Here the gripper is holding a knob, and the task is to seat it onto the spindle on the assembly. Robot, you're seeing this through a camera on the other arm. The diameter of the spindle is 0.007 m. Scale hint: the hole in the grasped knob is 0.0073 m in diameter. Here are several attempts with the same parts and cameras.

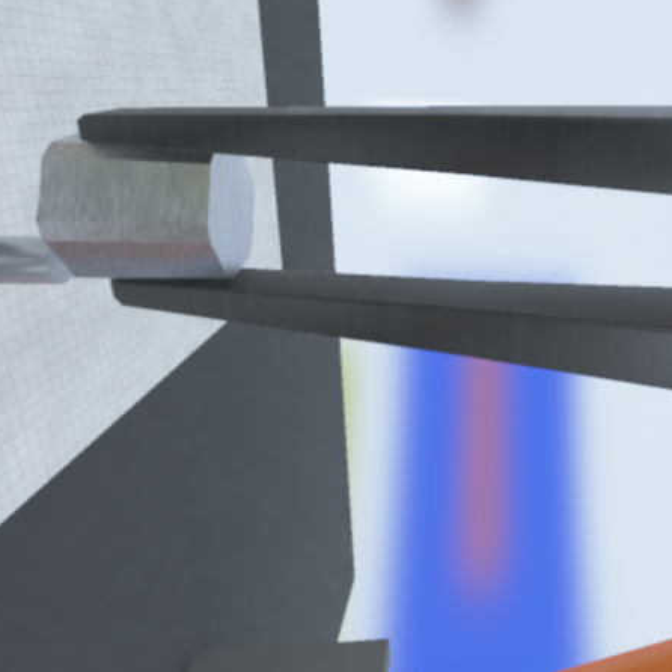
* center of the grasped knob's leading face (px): (82, 203)

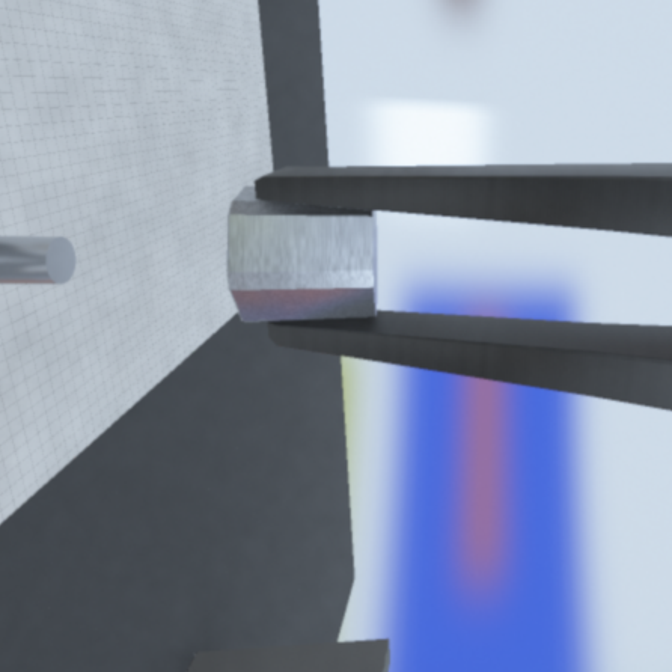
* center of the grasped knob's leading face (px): (244, 253)

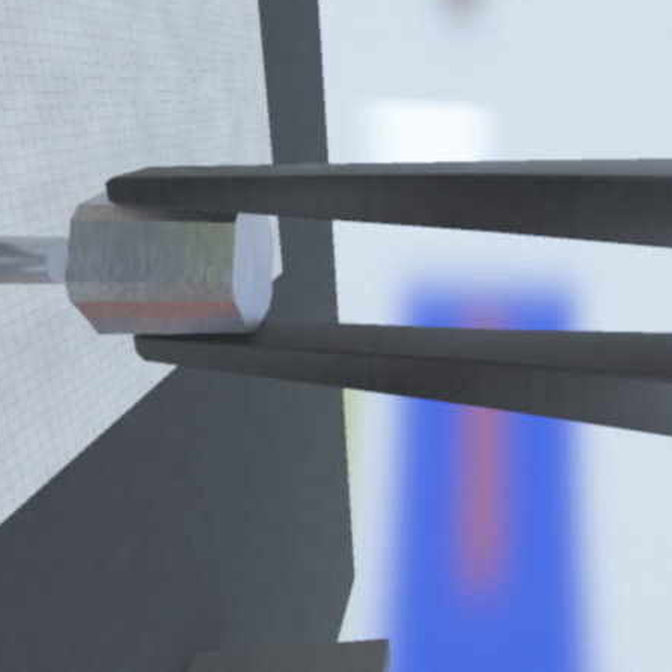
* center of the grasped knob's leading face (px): (107, 260)

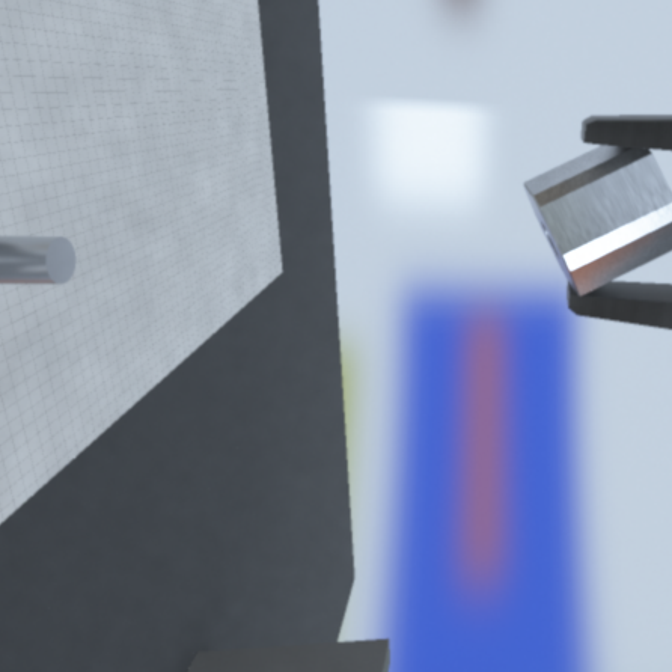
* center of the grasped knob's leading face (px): (550, 240)

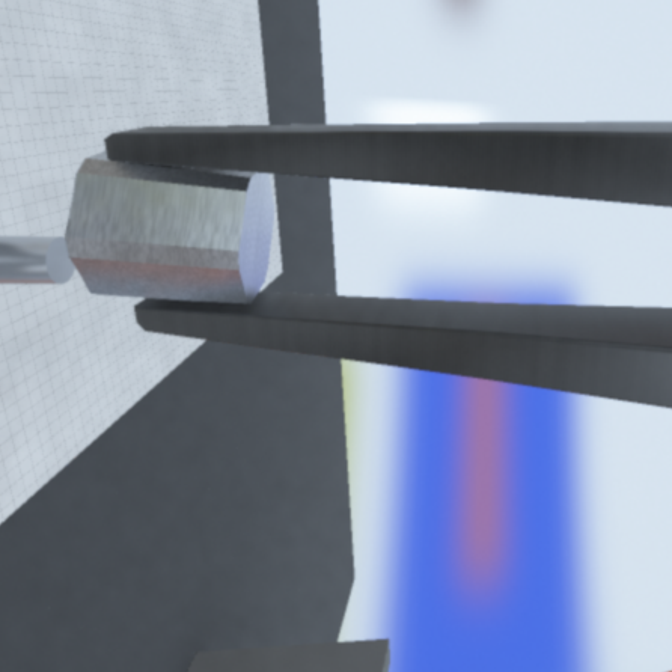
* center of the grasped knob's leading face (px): (105, 219)

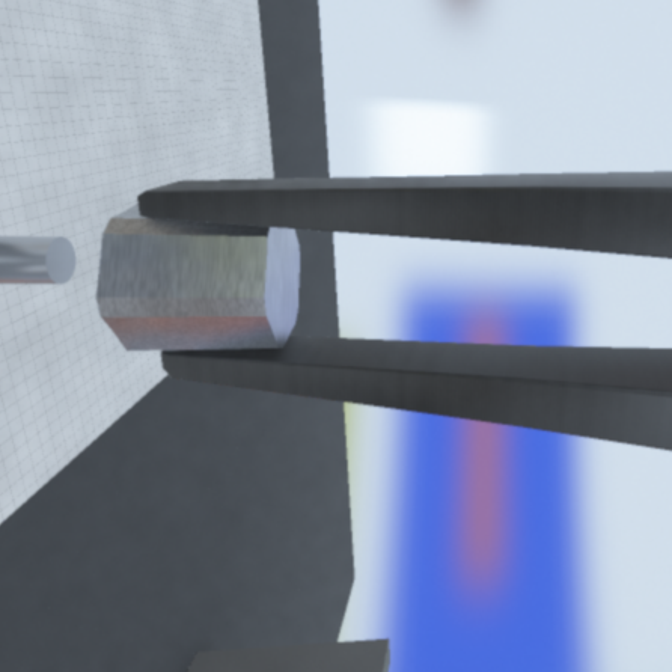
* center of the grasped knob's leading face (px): (135, 275)

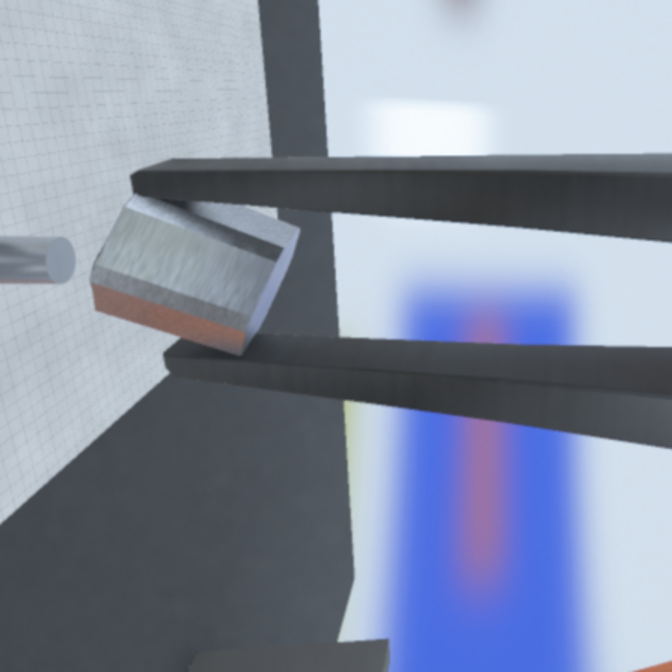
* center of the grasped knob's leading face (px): (132, 241)
